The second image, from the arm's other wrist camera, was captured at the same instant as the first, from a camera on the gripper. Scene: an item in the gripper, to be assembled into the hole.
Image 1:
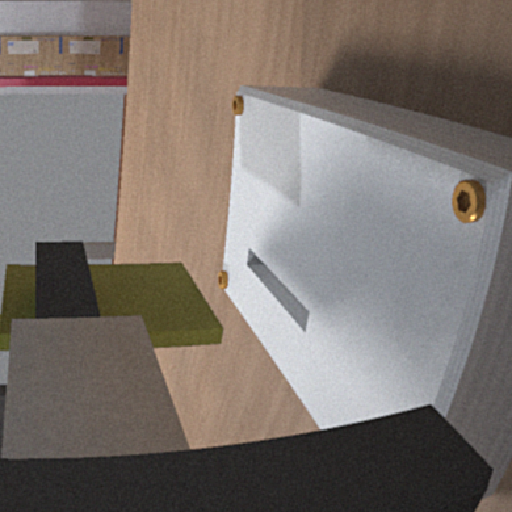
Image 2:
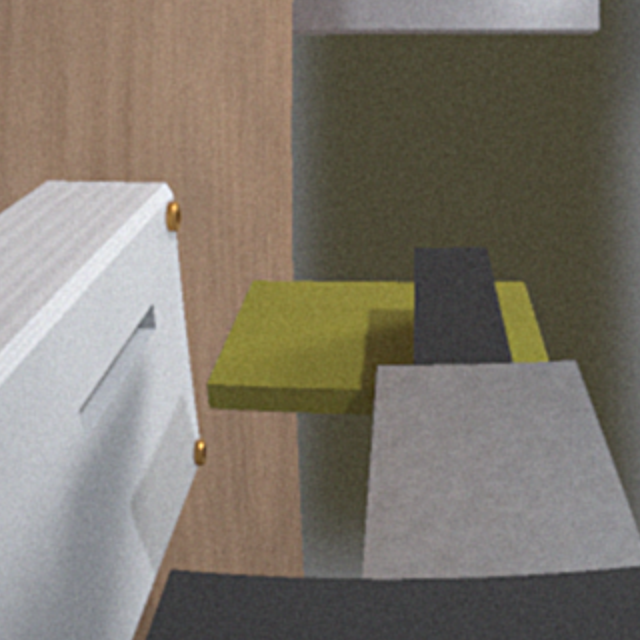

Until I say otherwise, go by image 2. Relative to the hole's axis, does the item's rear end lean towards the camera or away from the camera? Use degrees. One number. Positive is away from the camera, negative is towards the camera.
+0.2
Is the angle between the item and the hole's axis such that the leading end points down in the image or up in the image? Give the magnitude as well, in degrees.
0.5° up
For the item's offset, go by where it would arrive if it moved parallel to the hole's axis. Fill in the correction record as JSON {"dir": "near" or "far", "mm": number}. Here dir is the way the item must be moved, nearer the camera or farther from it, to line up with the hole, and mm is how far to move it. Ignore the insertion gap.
{"dir": "near", "mm": 1.5}
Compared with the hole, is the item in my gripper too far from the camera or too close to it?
It's too far from the camera.
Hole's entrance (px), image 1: (274, 285)
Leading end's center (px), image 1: (200, 298)
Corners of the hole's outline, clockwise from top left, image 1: (248, 247), (309, 311), (305, 333), (246, 264)
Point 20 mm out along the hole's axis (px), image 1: (202, 290)
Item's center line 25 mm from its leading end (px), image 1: (104, 302)
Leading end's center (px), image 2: (232, 337)
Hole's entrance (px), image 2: (122, 364)
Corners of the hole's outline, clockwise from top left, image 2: (153, 302), (156, 329), (85, 442), (78, 410)
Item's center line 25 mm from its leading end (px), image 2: (382, 340)
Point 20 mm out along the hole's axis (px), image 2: (236, 370)
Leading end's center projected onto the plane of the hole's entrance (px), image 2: (126, 332)
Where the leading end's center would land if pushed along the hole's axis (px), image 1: (266, 293)
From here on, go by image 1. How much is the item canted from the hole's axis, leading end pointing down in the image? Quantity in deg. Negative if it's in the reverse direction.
+0.5
